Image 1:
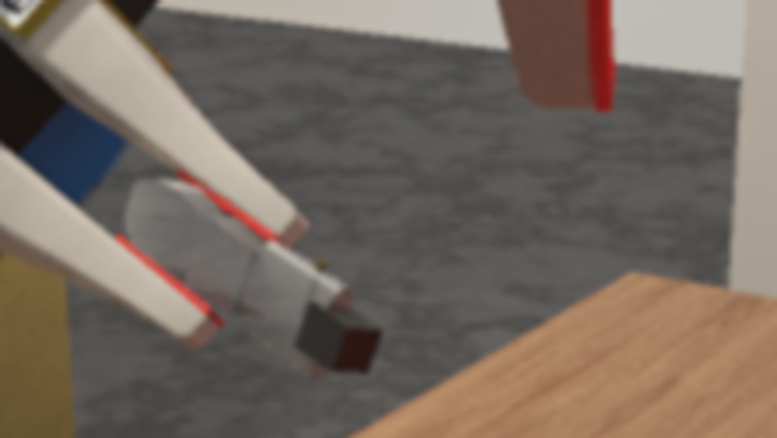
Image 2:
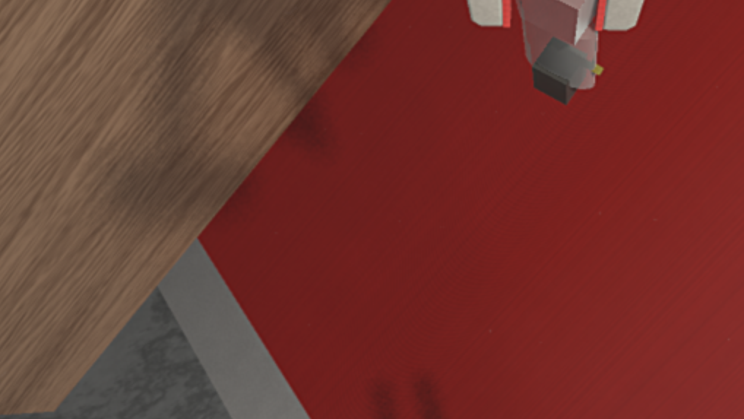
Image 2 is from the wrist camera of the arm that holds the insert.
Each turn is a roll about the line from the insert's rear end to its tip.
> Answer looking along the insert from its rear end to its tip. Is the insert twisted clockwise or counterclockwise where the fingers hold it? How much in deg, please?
clockwise, 29.3°

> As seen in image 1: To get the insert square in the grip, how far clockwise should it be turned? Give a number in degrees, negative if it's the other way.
29.3

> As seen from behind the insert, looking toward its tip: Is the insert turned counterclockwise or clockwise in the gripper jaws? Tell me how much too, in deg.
clockwise, 29.3°
